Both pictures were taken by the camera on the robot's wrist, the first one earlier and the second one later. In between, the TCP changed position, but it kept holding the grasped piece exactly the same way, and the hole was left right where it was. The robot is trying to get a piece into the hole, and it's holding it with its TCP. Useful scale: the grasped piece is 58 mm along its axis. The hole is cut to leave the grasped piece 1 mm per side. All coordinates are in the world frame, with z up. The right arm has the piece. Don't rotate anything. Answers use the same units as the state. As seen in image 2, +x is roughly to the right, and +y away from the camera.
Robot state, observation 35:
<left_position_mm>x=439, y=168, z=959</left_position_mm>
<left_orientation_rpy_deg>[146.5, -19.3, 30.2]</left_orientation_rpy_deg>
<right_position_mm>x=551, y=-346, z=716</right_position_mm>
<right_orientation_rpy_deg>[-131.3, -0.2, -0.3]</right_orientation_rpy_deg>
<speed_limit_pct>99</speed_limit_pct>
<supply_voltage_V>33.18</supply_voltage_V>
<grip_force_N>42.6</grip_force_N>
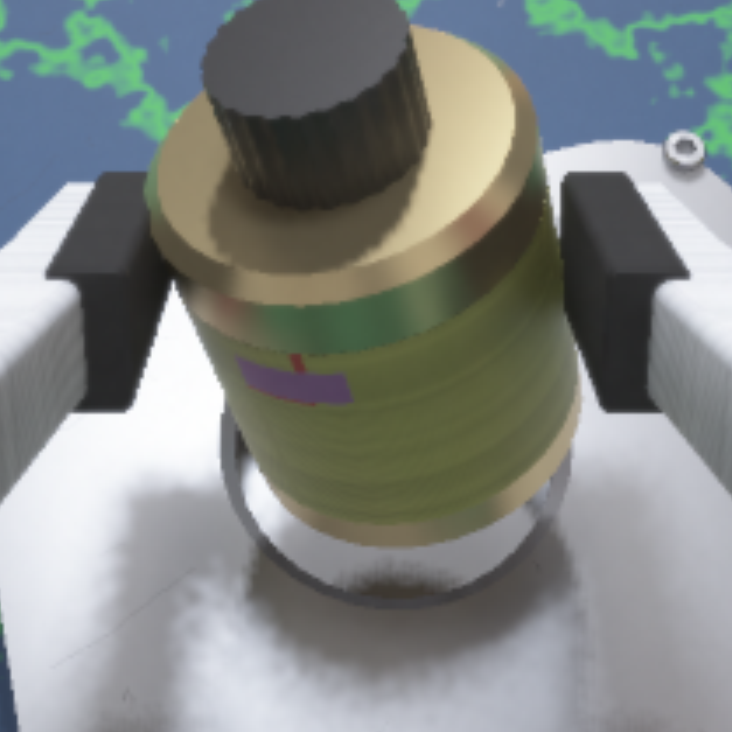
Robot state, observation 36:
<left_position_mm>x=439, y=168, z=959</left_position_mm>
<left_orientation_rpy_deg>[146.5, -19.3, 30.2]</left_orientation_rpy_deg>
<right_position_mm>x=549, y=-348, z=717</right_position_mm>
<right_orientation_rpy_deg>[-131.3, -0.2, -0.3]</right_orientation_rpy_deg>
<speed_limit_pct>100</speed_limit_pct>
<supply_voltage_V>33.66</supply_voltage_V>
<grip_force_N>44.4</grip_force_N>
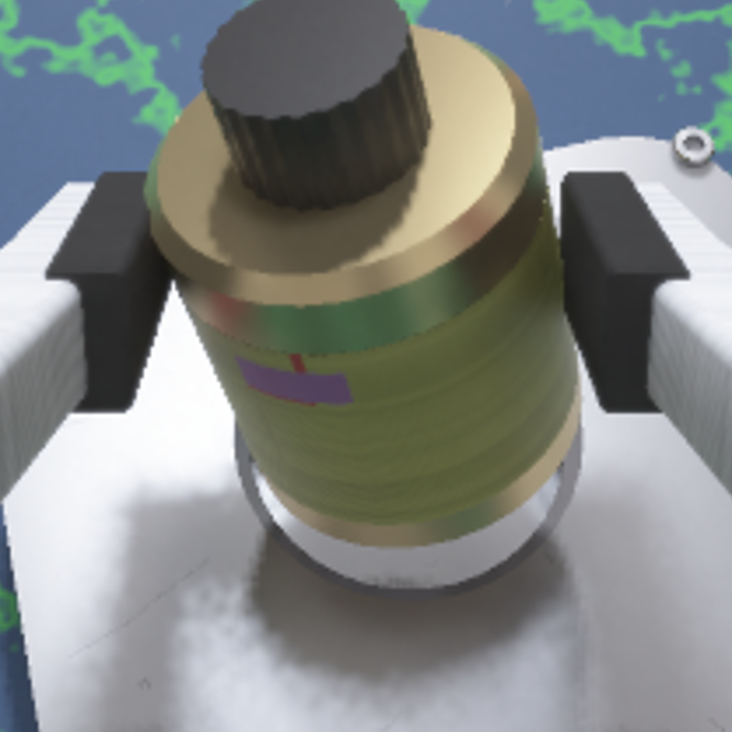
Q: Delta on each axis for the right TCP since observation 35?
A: x=-2, y=-2, z=1
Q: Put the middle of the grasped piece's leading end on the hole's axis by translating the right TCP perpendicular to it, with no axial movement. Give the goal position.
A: x=549, y=-343, z=717
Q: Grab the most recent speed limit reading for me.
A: 100%
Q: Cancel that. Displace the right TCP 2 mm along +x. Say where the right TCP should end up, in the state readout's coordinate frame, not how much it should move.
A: x=551, y=-348, z=717
